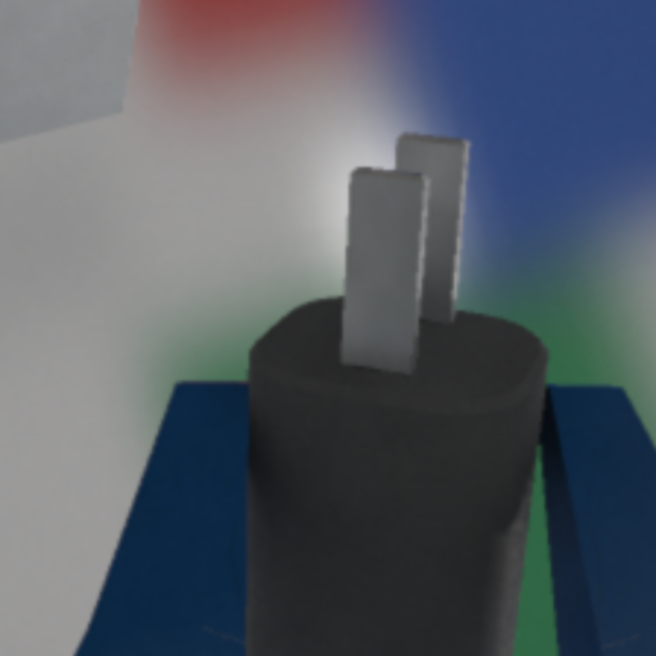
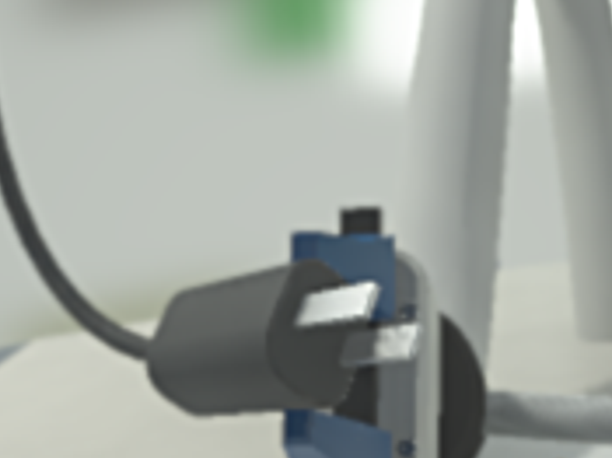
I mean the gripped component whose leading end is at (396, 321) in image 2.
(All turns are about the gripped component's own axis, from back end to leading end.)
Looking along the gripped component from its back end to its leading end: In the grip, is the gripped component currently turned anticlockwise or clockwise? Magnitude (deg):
anticlockwise, 23°

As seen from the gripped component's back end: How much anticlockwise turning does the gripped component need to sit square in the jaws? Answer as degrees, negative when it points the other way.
-23

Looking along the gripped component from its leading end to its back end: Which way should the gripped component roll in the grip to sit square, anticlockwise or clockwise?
anticlockwise
